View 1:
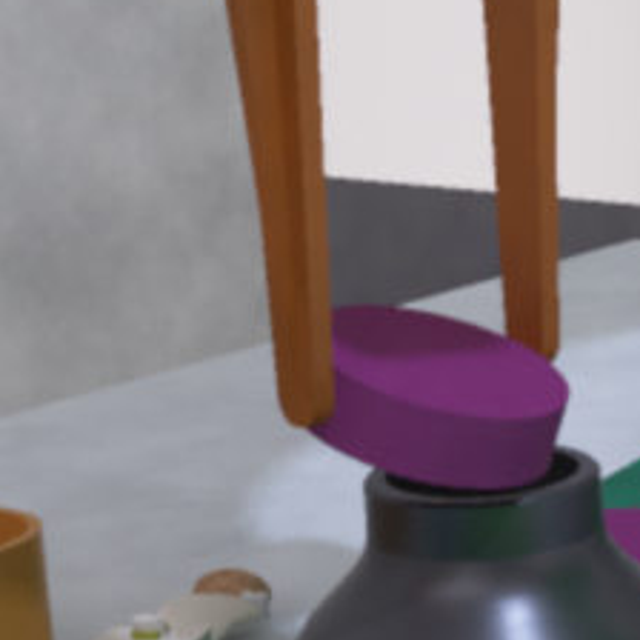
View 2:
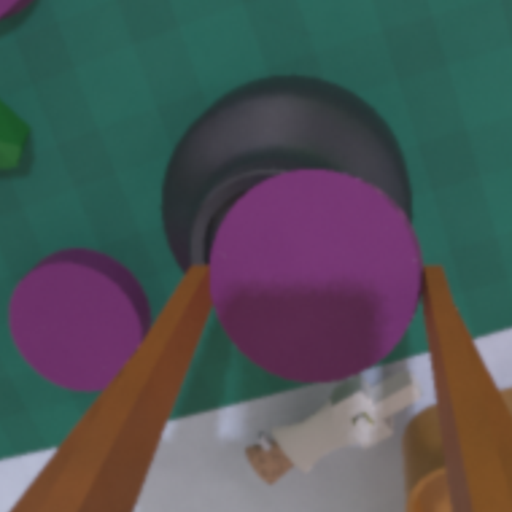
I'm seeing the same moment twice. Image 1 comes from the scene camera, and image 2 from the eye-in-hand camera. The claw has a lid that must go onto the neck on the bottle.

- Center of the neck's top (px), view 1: [482, 470]
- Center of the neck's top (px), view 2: [272, 253]
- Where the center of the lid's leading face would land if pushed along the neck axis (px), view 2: [325, 255]
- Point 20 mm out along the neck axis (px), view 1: [476, 368]
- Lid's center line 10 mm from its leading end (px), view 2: [314, 275]
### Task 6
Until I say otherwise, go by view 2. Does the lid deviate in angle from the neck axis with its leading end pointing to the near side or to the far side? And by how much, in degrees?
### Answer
15° to the far side
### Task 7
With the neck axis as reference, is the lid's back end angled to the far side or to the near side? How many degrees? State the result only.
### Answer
15° to the near side
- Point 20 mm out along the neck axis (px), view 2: [263, 283]
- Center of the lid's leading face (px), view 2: [323, 272]
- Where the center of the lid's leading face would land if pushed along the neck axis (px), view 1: [424, 486]
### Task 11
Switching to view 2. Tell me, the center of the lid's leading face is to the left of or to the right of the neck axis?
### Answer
Right
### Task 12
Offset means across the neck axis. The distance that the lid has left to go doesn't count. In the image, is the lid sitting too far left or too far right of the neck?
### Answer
Right
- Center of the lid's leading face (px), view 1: [420, 428]
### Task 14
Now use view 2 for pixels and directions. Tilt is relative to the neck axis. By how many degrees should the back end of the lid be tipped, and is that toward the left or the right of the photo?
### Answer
12°, toward the right.
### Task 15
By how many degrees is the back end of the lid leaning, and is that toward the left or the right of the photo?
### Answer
12°, toward the left.
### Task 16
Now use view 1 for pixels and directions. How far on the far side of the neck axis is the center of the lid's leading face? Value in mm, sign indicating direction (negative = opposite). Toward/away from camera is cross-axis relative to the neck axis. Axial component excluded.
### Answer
-8.4
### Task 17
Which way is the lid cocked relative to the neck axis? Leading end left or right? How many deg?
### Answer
18° left
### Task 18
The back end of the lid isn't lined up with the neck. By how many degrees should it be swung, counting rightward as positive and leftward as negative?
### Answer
-18°
